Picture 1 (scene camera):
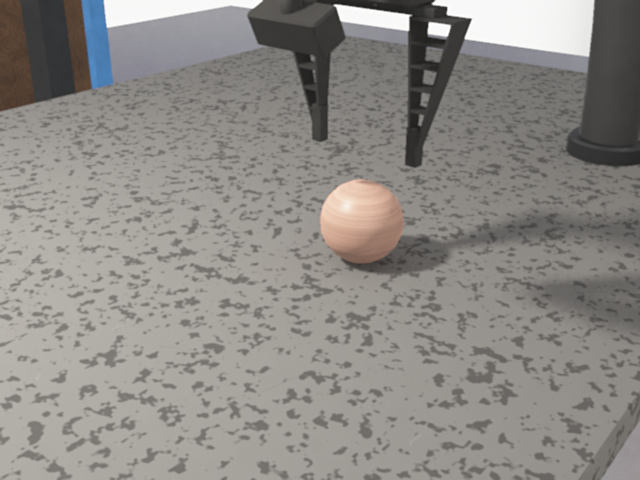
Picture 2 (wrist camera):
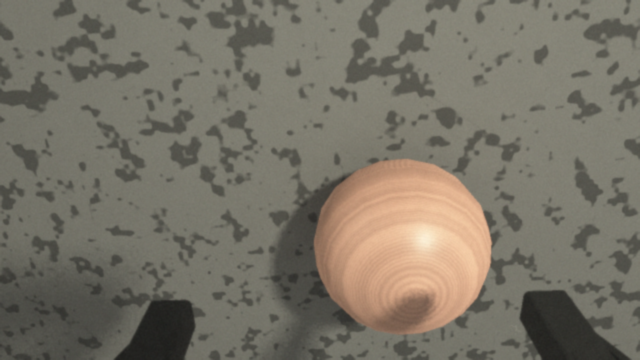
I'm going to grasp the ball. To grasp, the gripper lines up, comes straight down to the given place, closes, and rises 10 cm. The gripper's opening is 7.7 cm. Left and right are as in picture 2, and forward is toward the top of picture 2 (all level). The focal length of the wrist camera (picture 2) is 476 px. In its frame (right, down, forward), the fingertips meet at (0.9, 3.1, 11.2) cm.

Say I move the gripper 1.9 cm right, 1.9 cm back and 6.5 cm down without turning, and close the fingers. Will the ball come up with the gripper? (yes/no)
yes

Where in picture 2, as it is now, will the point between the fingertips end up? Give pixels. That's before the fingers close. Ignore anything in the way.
(395, 237)

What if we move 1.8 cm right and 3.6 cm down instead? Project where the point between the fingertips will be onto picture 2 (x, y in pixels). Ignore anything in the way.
(408, 231)

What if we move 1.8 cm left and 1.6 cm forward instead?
(278, 251)

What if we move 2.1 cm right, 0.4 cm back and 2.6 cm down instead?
(422, 263)

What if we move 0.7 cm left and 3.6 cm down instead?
(324, 230)
